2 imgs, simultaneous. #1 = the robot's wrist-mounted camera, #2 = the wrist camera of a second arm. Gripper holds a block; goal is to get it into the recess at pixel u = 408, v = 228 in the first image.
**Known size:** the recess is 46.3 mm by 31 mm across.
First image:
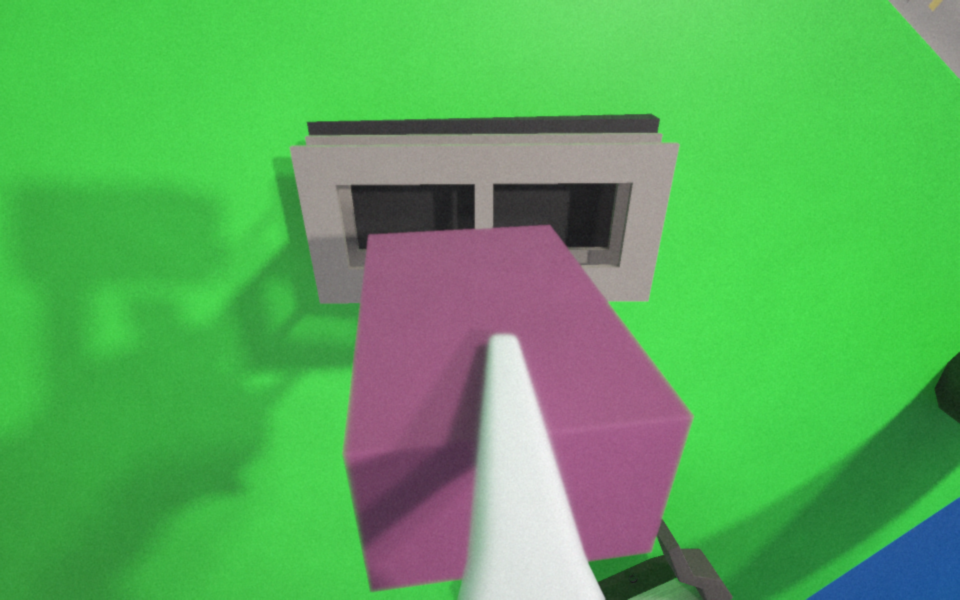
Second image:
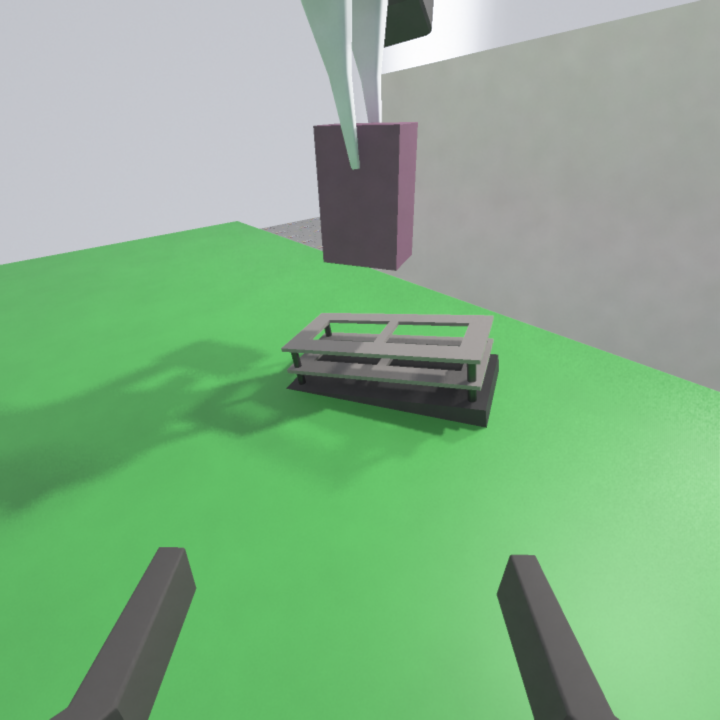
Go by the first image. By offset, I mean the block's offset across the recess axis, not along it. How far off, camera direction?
7.1 mm too close to the camera.

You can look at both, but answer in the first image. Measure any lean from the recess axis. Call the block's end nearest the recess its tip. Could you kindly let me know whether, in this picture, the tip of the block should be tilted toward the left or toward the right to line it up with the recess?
The tip should be tilted toward the right.

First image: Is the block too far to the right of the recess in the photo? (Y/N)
Y

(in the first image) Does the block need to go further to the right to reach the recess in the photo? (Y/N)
N
